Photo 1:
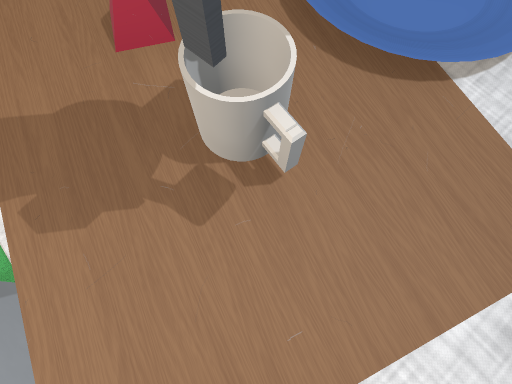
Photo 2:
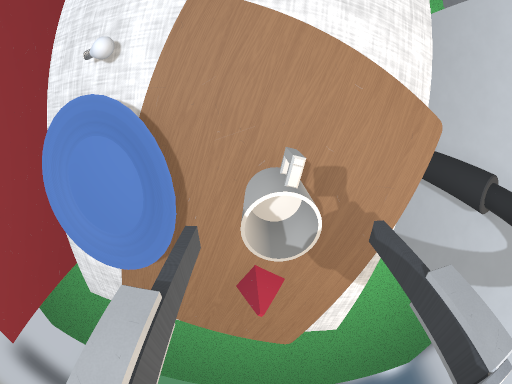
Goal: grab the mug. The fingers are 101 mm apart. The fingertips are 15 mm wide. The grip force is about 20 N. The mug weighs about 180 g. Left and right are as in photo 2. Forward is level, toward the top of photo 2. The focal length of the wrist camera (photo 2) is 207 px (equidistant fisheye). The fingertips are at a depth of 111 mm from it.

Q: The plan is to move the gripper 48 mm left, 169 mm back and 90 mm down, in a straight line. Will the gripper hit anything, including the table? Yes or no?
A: No

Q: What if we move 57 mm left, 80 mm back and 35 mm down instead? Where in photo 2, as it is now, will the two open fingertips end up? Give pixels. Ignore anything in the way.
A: (163, 281) and (269, 286)
